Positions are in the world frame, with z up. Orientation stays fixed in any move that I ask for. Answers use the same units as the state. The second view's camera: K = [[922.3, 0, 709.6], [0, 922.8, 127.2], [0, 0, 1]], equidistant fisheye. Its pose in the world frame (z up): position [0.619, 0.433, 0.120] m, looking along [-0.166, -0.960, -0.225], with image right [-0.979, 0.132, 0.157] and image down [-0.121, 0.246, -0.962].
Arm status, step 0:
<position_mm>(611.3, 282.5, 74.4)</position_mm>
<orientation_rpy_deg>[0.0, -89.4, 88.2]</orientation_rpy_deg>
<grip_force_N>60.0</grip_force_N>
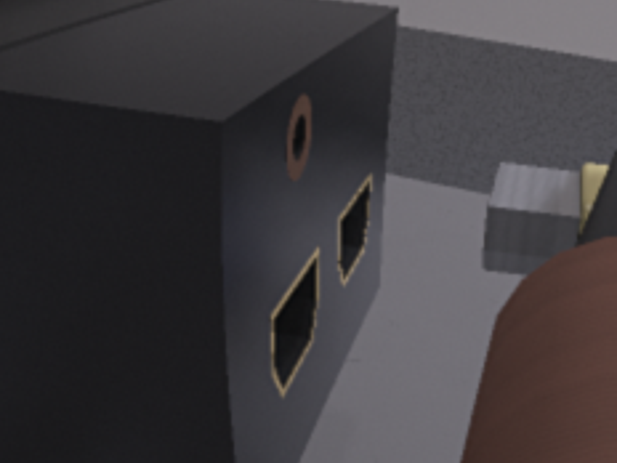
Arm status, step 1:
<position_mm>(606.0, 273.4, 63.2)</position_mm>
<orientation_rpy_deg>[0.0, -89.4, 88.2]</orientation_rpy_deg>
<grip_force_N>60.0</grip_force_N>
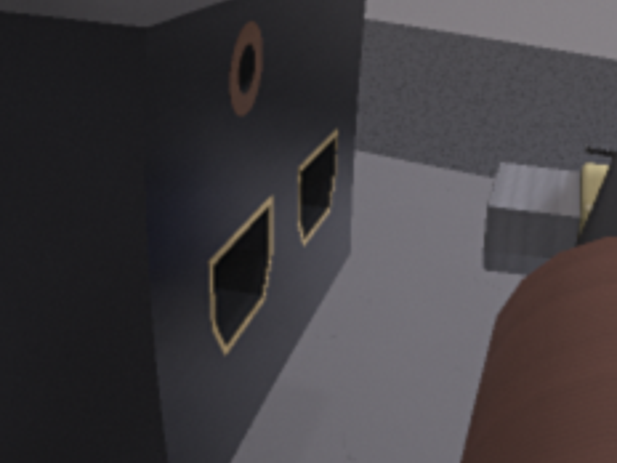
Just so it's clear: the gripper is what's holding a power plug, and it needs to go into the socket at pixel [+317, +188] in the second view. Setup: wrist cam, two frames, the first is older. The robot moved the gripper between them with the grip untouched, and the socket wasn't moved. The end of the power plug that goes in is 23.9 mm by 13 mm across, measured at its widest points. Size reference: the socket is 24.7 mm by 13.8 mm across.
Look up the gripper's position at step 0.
(611.3, 282.5, 74.4)
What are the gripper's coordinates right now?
(606.0, 273.4, 63.2)
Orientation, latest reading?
[0.0, -89.4, 88.2]
